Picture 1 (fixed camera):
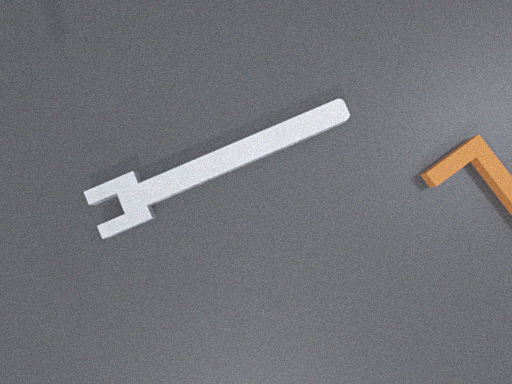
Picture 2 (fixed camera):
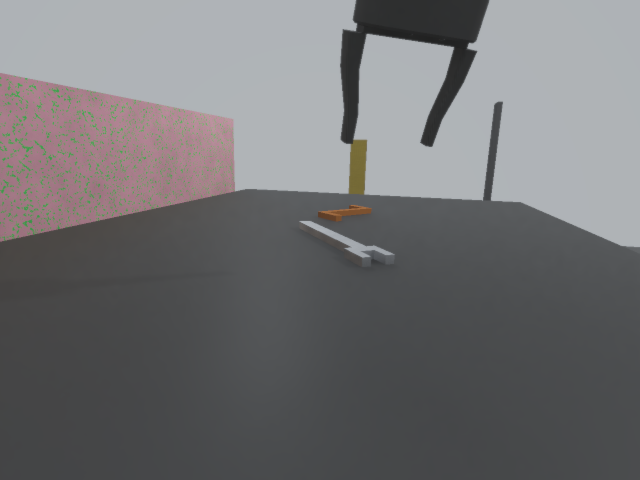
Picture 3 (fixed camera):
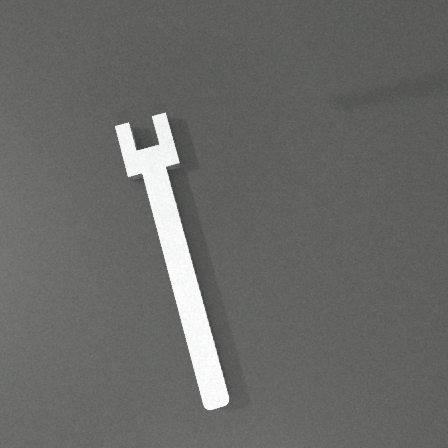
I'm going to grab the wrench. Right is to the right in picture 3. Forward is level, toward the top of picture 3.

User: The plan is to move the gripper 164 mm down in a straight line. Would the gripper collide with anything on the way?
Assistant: Yes.
